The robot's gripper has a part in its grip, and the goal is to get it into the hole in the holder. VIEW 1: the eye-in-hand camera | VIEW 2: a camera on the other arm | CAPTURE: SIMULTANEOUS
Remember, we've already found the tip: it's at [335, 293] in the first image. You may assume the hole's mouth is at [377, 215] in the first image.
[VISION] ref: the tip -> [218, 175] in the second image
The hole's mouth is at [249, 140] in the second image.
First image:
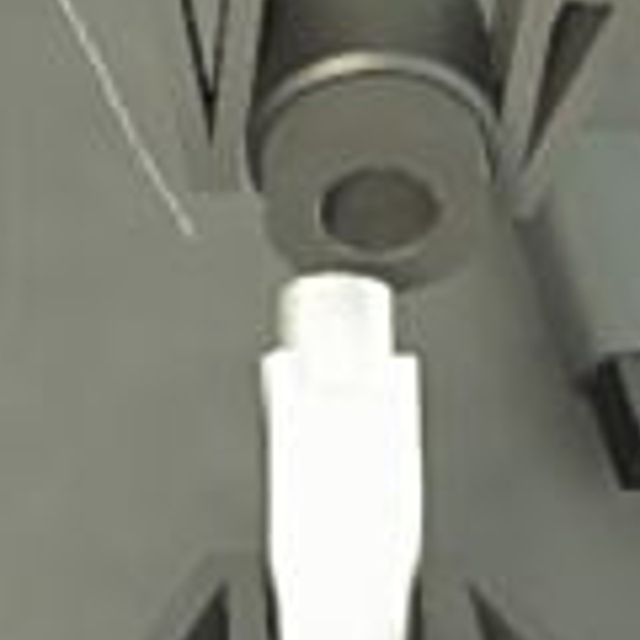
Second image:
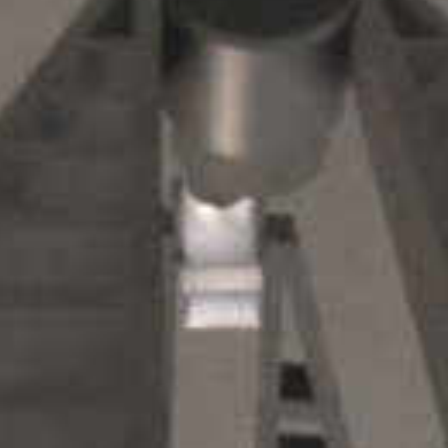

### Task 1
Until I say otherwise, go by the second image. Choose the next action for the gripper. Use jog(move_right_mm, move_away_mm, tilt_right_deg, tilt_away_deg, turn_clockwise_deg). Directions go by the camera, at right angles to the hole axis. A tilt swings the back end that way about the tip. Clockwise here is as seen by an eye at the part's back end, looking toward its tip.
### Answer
jog(3.6, -1.5, -1, -25, 0)
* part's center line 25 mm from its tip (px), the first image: [341, 602]
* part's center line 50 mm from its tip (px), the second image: [221, 288]
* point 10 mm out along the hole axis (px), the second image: [246, 200]
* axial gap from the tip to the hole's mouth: 7.7 mm
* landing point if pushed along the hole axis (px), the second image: [219, 129]
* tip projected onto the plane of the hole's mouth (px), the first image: [332, 228]
